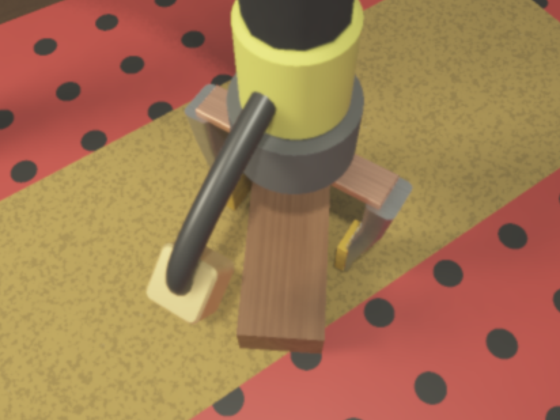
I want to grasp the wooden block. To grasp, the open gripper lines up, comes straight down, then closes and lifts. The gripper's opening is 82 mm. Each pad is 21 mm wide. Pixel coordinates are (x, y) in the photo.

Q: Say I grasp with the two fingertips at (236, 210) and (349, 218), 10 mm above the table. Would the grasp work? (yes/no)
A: yes
